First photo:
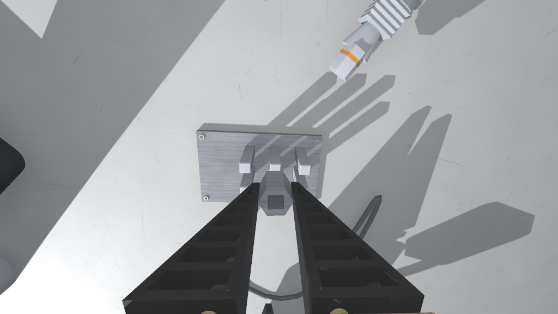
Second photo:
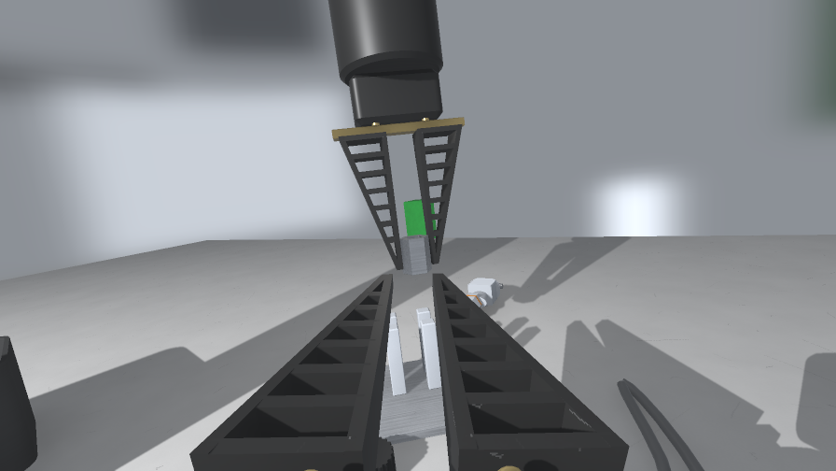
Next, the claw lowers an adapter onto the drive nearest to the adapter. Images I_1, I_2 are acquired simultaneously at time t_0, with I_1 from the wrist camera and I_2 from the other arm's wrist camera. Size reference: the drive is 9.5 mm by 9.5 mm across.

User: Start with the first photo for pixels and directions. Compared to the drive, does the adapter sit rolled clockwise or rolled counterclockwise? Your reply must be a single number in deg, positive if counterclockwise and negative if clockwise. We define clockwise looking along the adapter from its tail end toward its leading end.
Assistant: 3

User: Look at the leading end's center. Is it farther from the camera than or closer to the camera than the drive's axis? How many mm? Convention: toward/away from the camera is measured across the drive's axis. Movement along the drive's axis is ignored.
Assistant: Closer, 2.3 mm

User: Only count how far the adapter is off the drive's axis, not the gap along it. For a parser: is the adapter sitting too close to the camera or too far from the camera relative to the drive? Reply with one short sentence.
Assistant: It is too close to the camera.

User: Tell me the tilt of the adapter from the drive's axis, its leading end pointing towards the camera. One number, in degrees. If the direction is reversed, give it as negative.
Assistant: -1

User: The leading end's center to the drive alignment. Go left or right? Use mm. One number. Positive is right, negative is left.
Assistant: 0.4

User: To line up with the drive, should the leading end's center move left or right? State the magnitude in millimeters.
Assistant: Right, 0.4 mm

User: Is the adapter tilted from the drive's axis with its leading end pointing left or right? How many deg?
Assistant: Left, 1°

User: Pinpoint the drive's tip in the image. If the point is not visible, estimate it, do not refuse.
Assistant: (275, 169)

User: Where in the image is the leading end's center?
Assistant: (275, 183)

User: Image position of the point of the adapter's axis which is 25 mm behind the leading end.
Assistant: (275, 201)

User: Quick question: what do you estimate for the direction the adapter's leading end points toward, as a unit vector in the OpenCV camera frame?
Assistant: [-0.03, -0.35, 0.94]

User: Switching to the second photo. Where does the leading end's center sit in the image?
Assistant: (417, 271)

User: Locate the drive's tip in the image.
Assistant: (423, 309)

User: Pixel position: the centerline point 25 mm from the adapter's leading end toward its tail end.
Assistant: (414, 238)

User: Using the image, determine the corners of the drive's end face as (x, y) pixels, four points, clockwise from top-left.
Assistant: (417, 308), (427, 307), (429, 310), (418, 312)

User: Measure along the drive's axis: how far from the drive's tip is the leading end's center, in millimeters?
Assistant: 29.3 mm

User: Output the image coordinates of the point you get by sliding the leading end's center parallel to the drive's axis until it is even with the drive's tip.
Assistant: (421, 308)

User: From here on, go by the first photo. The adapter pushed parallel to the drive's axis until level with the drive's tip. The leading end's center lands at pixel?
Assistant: (274, 166)

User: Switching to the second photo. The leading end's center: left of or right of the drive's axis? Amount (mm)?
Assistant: Left, 0.8 mm
